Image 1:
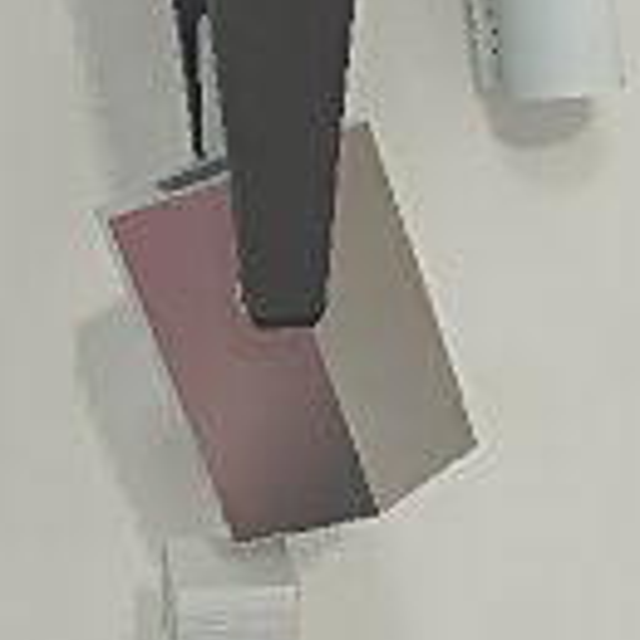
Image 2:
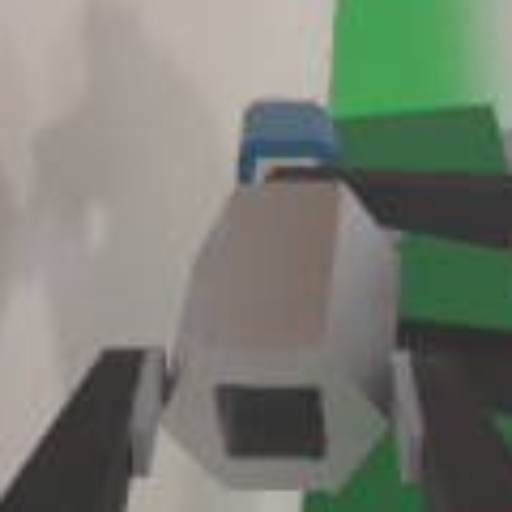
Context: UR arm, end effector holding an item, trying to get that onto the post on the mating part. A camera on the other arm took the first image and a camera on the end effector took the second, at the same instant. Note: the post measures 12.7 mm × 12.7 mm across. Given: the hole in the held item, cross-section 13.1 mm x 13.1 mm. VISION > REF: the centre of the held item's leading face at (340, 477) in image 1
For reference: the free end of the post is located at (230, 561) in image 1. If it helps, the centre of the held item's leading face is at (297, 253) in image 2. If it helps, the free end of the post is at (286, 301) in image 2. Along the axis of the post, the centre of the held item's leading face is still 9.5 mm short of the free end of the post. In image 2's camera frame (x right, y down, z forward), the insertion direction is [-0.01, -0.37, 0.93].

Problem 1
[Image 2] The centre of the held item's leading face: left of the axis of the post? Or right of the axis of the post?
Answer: Right
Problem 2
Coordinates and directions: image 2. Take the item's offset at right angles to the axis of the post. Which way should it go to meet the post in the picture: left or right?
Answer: Left
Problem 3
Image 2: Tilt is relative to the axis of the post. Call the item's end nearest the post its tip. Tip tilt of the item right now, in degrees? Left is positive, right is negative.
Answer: -6°
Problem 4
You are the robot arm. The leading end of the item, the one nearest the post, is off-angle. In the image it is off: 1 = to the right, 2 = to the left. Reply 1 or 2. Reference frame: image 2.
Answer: 1
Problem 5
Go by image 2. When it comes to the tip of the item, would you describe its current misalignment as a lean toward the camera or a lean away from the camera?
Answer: Toward
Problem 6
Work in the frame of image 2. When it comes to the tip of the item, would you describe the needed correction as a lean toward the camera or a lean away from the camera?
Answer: Away
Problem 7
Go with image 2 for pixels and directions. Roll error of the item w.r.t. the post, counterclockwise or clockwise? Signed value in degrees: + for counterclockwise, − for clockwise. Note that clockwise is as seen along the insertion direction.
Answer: 5
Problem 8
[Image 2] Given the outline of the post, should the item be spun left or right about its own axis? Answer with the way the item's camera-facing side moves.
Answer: Right
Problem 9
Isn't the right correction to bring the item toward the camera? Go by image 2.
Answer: No
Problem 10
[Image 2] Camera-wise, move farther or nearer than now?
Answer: Farther
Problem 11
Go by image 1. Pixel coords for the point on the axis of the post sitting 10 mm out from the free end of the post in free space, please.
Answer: (231, 471)
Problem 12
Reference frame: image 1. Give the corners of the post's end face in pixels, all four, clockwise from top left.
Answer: (164, 538), (283, 534), (301, 585), (173, 590)
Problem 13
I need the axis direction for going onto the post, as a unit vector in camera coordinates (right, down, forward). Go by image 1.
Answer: [-0.01, 0.88, 0.47]
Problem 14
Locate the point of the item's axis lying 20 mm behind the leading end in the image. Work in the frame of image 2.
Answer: (282, 348)
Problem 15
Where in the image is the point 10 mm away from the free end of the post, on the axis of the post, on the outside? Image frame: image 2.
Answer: (286, 325)
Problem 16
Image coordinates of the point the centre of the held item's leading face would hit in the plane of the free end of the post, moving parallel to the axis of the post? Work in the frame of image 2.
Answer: (296, 233)
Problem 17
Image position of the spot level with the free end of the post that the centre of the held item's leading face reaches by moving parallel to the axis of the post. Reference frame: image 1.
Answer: (337, 562)
